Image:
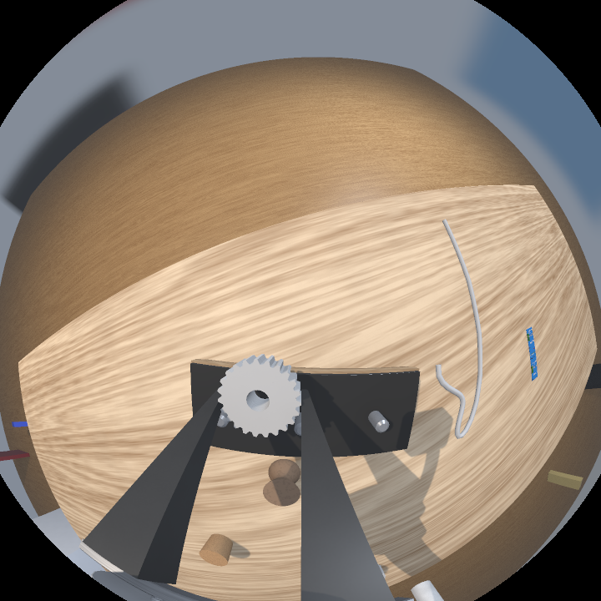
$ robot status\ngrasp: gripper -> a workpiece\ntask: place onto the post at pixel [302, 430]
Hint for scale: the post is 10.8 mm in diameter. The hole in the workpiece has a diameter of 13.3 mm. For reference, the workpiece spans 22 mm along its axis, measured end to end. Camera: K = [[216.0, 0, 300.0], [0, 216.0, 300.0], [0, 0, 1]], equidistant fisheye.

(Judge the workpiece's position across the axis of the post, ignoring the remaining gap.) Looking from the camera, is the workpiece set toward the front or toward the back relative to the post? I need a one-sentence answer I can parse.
It is set toward the front.
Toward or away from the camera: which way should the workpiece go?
Away from the camera
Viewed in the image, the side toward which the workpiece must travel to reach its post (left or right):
Right
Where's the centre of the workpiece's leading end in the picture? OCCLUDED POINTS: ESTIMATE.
(264,389)
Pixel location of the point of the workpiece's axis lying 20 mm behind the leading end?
(258,399)
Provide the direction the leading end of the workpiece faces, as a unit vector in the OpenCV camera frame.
[0.00, 0.11, 0.99]
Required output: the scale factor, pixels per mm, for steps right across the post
1.4
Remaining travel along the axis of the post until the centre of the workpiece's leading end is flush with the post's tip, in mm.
1 mm
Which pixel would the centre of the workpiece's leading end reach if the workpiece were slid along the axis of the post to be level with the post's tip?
(264,389)
